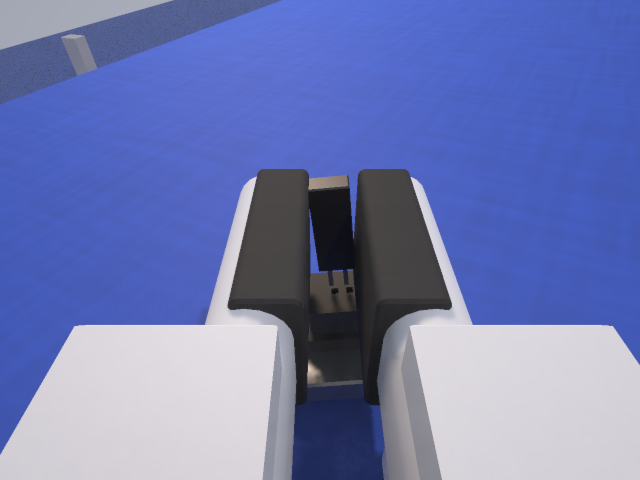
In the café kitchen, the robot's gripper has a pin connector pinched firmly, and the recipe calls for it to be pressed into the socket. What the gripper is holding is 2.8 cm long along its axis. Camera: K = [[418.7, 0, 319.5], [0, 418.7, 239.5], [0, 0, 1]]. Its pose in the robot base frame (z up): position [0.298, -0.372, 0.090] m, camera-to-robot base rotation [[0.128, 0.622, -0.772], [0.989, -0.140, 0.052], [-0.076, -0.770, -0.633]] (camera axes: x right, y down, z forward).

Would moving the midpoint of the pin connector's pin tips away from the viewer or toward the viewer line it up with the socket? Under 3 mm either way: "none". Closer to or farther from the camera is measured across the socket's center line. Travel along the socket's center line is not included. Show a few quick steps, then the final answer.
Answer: Lower end at (339, 283), socket at (342, 290)
Gap along the axis ≈ 1.9 mm
Pushed straight in, it lands at (339, 289)
Its miss has a component of 1.4 px away from the viewer
Scale that way ≈ 3.09 px/mm
Offset = 1.4 / 3.09 = 0.5 mm
Final answer: none
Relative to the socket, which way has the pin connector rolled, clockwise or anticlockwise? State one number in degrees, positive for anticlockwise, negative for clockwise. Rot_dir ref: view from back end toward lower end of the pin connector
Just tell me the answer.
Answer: -2
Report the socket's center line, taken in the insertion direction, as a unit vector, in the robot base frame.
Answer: [0.00, 0.00, -1.00]
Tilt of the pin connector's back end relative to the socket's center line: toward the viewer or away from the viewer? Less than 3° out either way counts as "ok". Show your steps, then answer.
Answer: If it were straight, the pin connector would be seen about 45° from end-on
It's seen about 44° from end-on
Its back end leans 45 - 44 = 1° toward the viewer, so its lower end points away from the viewer
Final answer: ok
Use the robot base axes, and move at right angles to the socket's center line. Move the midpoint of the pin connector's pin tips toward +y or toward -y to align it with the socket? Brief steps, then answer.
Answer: Move to the right ≈ 0.7 mm, along [0.12, 0.99, 0.00]
Move away from the viewer ≈ -0.5 mm, along [-0.99, 0.12, 0.00]
y: 0.7 × 0.99 + -0.5 × 0.12 = 0.6 mm
Final answer: +y
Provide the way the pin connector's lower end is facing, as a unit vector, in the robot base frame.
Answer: [-0.01, 0.03, -1.00]
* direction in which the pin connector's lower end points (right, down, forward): [0.10, 0.76, 0.64]
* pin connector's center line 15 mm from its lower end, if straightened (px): (335, 233)
